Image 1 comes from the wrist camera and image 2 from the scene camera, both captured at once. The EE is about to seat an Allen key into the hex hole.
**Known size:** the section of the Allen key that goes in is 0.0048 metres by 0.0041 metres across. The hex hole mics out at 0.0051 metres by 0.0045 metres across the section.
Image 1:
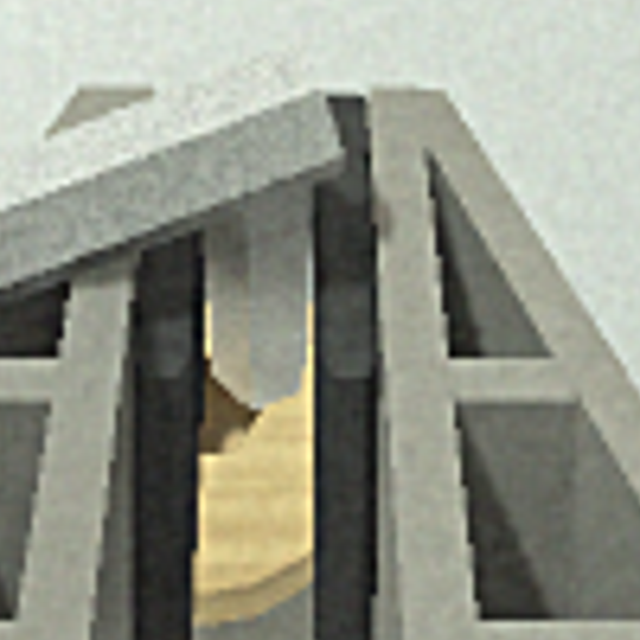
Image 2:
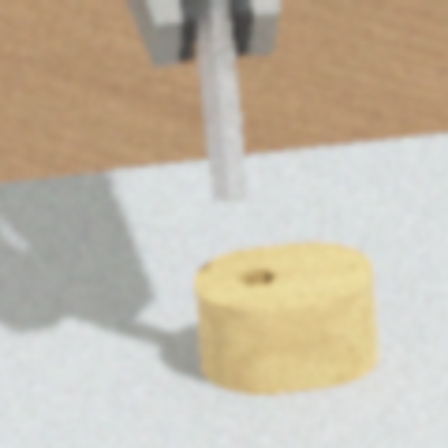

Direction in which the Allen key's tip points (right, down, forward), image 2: [0.01, 0.77, 0.63]
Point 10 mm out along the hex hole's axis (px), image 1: (208,362)
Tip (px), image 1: (261,357)
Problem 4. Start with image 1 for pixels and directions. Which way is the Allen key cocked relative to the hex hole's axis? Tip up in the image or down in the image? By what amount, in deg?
0.0°
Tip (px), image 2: (229,194)
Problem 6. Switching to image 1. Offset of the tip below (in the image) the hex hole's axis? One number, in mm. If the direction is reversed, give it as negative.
0.0
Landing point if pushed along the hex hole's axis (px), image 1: (262,405)
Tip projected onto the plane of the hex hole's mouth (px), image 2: (237,279)
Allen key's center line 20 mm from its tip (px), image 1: (259,255)
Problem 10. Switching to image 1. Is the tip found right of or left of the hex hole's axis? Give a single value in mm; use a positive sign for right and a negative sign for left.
2.5
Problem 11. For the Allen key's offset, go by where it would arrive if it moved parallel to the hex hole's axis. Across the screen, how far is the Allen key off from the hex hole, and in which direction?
2.5 mm to the right
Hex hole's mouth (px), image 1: (212,404)
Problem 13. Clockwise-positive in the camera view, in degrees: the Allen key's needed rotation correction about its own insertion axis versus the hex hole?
20.7°
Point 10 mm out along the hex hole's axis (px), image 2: (250,202)
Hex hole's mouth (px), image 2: (257,277)
